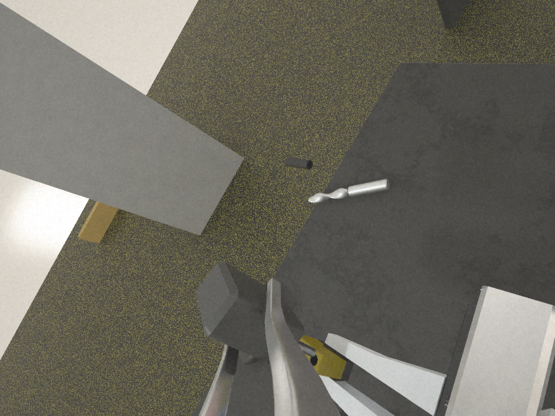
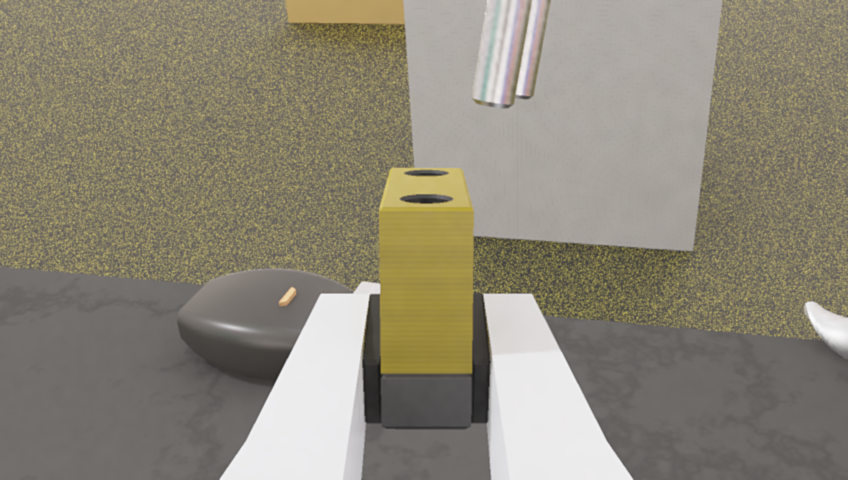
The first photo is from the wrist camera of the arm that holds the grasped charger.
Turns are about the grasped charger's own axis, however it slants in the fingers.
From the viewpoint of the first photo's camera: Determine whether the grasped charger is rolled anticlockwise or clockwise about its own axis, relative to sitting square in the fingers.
Anticlockwise
